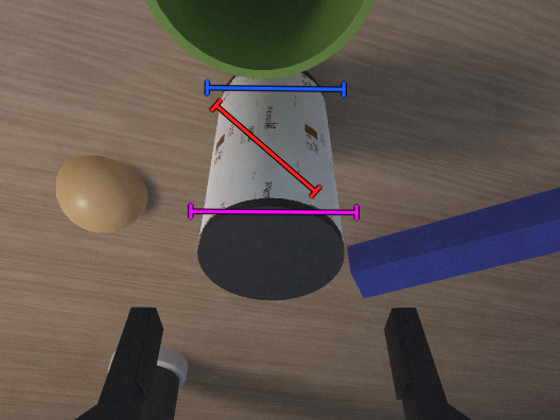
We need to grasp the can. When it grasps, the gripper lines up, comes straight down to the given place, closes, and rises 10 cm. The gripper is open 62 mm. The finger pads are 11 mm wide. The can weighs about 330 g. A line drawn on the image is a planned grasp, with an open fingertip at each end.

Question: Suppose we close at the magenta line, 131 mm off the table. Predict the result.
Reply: The fingers miss it, and close on air.
